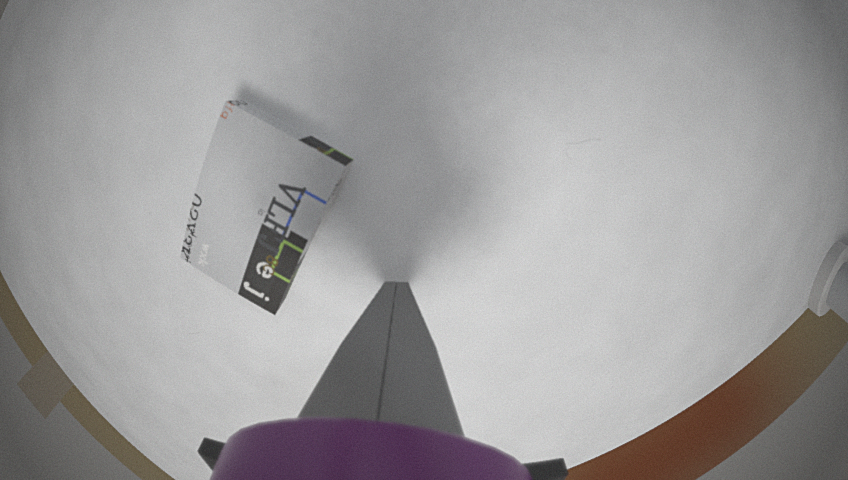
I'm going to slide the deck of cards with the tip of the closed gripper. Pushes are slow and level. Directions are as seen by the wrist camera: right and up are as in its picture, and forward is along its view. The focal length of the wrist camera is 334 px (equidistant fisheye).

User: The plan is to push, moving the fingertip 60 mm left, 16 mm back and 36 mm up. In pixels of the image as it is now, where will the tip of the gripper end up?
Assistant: [268, 215]

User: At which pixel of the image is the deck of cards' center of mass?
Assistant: [254, 211]

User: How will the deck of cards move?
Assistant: It slides along with almost no turn.
